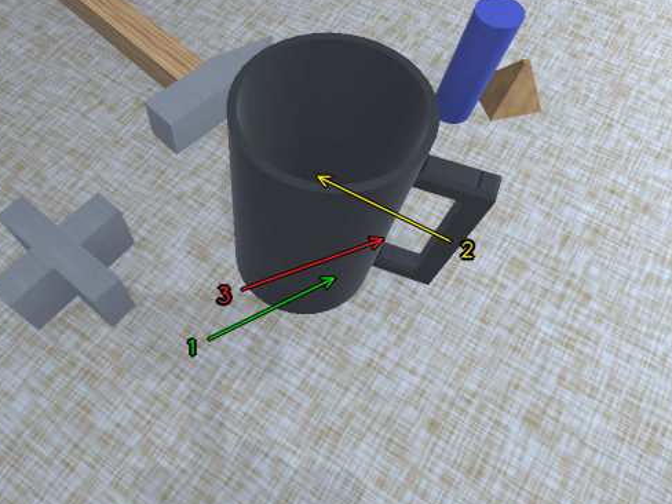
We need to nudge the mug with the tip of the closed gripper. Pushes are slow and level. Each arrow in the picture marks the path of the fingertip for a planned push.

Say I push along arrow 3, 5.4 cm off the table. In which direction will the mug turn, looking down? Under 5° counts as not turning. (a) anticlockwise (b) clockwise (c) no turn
a
